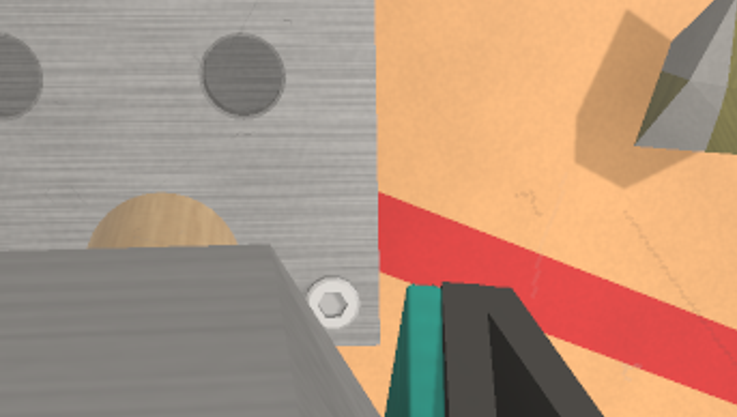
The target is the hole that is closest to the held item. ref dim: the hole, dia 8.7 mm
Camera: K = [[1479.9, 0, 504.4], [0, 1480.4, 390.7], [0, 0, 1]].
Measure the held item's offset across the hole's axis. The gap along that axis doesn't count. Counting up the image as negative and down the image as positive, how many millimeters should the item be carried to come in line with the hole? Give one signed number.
-3.0 mm
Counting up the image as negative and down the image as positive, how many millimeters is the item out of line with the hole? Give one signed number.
+3.0 mm
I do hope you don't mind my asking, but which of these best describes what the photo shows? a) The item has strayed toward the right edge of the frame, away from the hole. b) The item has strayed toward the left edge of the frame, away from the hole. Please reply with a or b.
b
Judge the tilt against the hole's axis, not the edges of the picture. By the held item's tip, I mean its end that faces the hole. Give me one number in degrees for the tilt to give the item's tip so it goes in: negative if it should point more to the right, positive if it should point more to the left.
-3°
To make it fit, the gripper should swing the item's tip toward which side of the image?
Right
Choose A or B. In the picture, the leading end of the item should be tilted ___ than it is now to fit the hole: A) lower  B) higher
A
